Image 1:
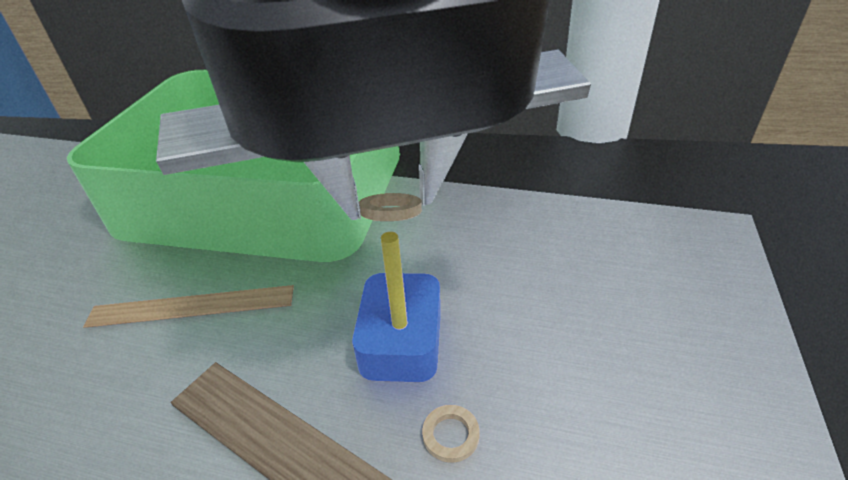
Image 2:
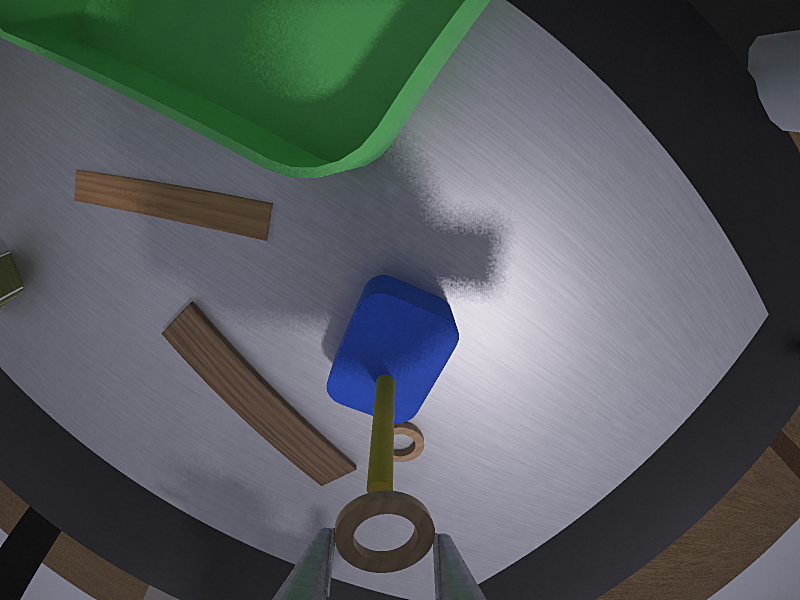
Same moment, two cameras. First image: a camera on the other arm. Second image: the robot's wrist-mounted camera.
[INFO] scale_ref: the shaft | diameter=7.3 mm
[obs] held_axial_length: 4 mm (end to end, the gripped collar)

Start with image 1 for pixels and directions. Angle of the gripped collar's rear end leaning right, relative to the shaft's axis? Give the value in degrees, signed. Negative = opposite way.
4

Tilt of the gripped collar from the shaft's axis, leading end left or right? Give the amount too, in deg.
left, 4°

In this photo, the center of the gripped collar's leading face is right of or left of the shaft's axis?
right

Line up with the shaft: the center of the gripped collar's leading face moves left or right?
left

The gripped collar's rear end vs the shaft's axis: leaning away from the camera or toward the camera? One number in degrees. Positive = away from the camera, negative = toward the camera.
20
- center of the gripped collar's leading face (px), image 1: [390, 211]
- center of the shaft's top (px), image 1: [389, 237]
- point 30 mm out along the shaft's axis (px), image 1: [382, 175]
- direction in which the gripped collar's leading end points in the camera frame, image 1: [0.01, 0.93, 0.36]
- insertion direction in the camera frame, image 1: [0.05, 0.76, 0.65]
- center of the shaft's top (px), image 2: [379, 489]
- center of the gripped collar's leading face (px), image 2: [383, 529]
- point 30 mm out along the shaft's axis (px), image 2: [375, 585]
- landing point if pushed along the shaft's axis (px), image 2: [385, 491]
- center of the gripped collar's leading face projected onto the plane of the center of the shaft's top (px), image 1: [393, 236]

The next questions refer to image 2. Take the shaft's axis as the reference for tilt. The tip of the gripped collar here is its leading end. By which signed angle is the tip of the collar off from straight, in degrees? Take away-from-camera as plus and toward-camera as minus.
+19°

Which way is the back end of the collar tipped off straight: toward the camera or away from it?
The back end is tipped toward the camera.
